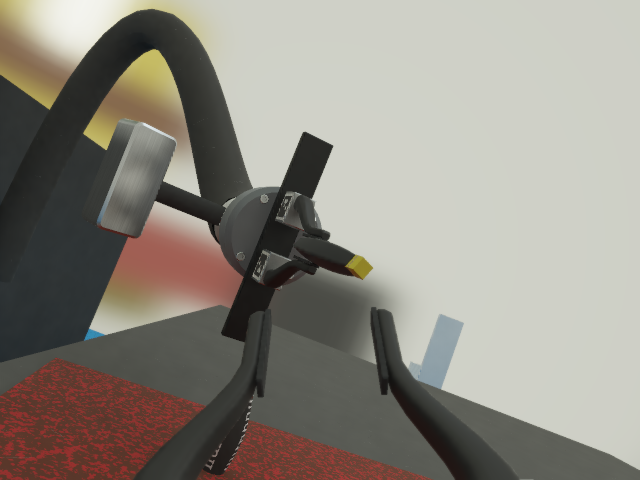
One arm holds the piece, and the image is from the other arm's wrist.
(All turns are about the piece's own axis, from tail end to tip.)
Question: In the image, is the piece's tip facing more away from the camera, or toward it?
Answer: Toward

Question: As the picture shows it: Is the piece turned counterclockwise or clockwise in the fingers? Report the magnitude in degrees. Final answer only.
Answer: Clockwise, 22°

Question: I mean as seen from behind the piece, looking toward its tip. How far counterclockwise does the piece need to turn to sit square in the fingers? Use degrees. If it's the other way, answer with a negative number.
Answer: -22
